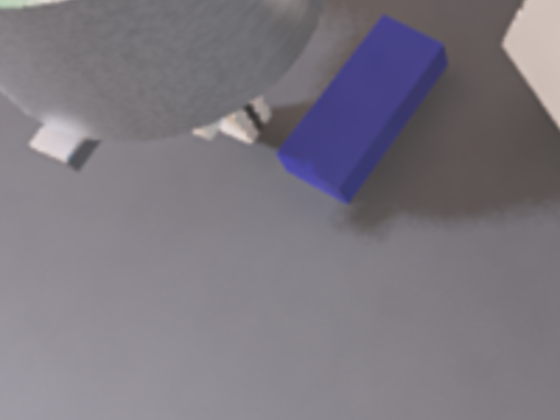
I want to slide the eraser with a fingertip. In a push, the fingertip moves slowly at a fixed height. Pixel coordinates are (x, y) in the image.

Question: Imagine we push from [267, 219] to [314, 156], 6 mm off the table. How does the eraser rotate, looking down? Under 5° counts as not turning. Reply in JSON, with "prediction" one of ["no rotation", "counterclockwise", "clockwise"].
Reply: {"prediction": "no rotation"}
